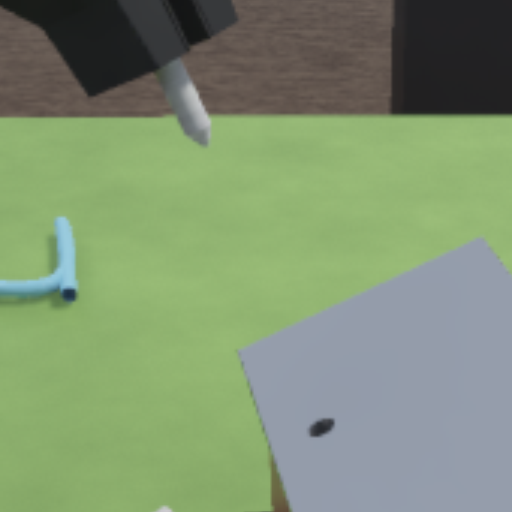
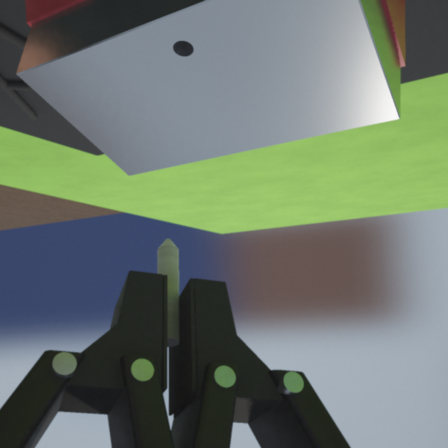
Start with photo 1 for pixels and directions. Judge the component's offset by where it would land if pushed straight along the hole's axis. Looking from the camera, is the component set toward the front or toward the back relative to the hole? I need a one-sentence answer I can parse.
It is set toward the back.
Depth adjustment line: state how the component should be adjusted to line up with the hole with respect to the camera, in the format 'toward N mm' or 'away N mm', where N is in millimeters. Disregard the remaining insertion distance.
toward 3.4 mm
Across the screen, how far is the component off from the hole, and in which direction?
3.6 mm to the right
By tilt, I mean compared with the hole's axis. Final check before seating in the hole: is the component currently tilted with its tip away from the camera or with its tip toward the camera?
It is tilted with its tip 11° toward the camera.
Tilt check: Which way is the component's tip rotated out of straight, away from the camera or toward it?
The tip is rotated 11° toward the camera.
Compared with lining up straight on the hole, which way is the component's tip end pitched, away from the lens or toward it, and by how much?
Toward the lens, 11°
